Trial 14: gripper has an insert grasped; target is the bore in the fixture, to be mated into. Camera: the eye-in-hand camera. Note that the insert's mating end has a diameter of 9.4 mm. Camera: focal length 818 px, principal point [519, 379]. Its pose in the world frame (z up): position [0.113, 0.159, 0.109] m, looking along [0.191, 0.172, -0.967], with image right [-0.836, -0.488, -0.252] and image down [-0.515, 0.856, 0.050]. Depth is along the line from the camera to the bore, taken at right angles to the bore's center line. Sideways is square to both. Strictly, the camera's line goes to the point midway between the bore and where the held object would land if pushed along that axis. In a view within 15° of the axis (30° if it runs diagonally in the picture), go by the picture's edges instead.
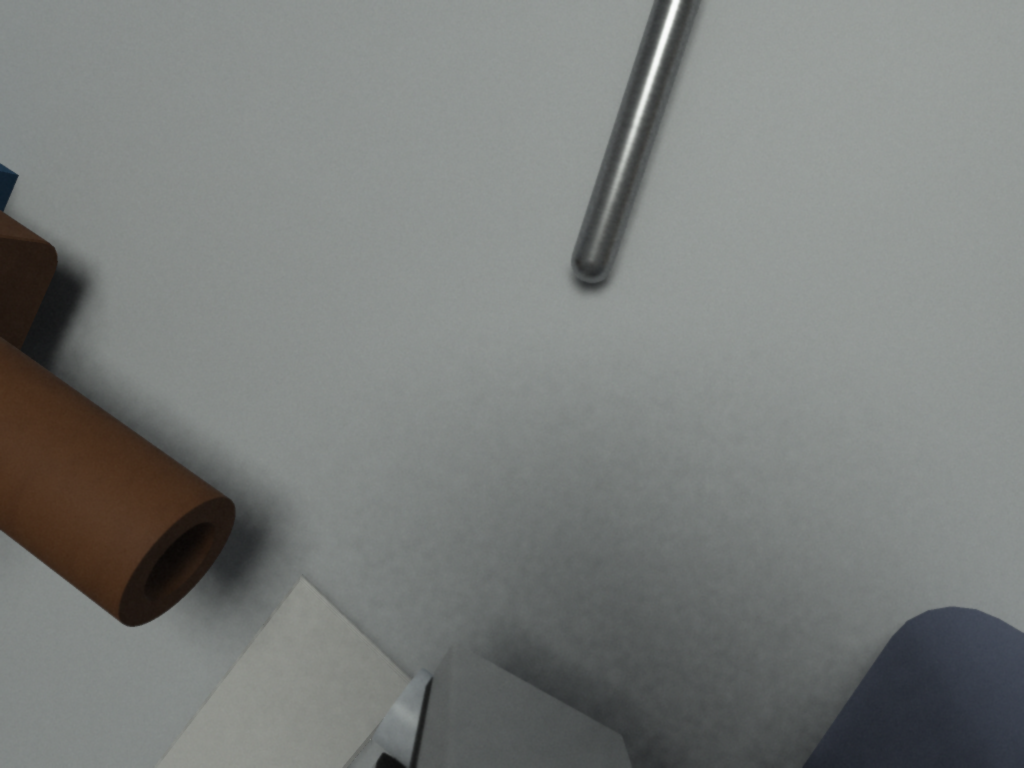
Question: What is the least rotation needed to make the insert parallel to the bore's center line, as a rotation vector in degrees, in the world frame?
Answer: [0, 0, 2]
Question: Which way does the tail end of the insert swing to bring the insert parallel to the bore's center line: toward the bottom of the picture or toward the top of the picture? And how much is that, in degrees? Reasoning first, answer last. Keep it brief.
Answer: Tip at [398, 703]
10 mm back along its center line: [468, 757]
If it were straight, that would be at [469, 755]
The difference has a component of 2.9 px toward the bottom of the picture
At about 9.6 px/mm, that's 2.9 / 9.6 = 0.3 mm
Its tail end leans asin(0.3 / 10) = 2° that way, so its tip points toward the top of the picture
=> 2° up
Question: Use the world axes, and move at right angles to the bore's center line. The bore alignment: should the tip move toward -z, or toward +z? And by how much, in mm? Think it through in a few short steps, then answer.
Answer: Move toward the bottom of the picture ≈ 1.5 mm, along [0.00, 0.84, 0.55]
Move away from the viewer ≈ -2.2 mm, along [0.00, 0.55, -0.84]
z: 1.5 × 0.55 + -2.2 × -0.84 = 2.7 mm
=> 2.7 mm +z
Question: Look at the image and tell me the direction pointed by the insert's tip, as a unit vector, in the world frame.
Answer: [1.00, -0.04, 0.00]
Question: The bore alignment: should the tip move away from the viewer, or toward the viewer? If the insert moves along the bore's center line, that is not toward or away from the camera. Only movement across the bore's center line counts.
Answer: Toward
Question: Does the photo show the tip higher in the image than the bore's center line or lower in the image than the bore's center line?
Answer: Higher
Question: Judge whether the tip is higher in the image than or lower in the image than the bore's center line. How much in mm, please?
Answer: 1.5 mm higher
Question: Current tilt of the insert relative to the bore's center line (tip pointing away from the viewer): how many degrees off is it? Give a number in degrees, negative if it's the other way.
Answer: -1
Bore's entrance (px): [181, 561]
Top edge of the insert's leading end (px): [423, 667]
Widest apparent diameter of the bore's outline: 100 px
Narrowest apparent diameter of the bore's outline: 35 px
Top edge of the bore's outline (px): [212, 524]
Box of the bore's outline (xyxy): [144, 522, 215, 600]
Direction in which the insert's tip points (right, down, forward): [-0.82, -0.55, 0.18]
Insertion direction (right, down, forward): [-0.84, -0.51, 0.19]
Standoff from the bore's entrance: 30.7 mm
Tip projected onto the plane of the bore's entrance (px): [195, 554]
